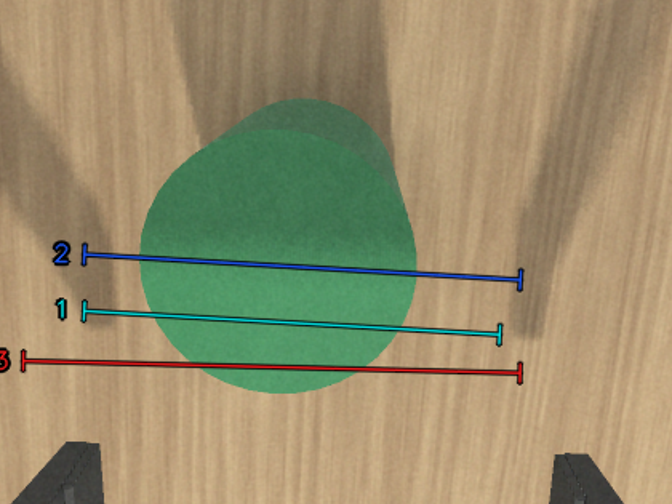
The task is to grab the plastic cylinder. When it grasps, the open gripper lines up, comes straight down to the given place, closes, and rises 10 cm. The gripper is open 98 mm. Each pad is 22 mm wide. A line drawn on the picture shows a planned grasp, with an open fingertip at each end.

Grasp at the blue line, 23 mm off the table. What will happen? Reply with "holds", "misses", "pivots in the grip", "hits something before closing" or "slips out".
holds
